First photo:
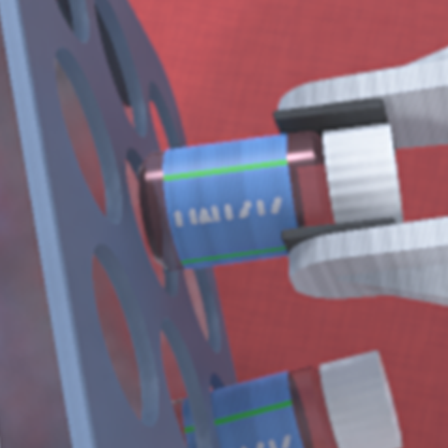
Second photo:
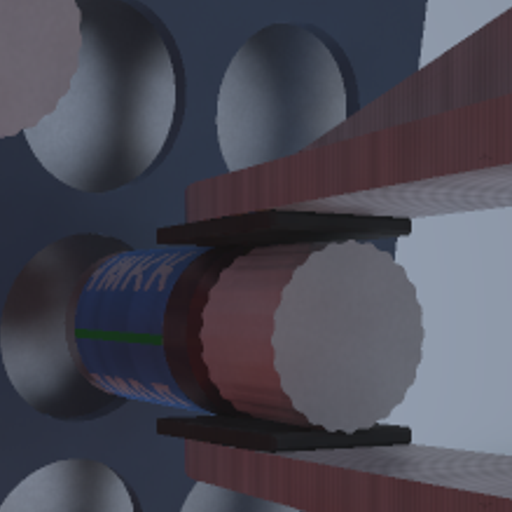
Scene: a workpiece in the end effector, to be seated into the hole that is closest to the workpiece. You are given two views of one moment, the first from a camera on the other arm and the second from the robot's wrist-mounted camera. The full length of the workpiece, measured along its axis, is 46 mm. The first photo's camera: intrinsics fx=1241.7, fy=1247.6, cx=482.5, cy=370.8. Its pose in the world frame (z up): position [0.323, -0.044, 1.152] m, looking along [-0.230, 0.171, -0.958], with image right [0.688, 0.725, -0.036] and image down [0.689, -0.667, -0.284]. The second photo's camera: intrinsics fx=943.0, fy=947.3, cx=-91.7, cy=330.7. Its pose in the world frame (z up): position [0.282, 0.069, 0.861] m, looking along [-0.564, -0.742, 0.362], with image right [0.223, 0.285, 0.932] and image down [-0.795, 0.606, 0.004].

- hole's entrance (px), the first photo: (153, 222)
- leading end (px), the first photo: (151, 213)
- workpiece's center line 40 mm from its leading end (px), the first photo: (367, 184)
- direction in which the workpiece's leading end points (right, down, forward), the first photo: [-0.99, 0.14, -0.04]
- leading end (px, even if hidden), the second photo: (121, 323)
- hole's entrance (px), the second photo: (85, 328)
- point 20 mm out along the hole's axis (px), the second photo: (165, 350)
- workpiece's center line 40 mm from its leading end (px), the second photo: (312, 334)
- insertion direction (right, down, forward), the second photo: [-0.36, -0.15, 0.92]
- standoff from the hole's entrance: 1 mm
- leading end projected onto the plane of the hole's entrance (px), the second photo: (117, 322)
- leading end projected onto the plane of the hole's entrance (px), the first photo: (145, 215)
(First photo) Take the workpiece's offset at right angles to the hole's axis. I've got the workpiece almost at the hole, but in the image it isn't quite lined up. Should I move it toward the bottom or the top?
bottom
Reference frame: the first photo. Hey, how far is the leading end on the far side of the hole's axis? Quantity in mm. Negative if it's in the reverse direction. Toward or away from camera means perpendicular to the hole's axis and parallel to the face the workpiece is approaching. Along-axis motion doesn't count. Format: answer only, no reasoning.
-6
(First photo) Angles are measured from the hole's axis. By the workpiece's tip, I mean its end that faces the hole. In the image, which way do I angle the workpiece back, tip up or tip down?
Tip down
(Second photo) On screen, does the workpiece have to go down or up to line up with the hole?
Down
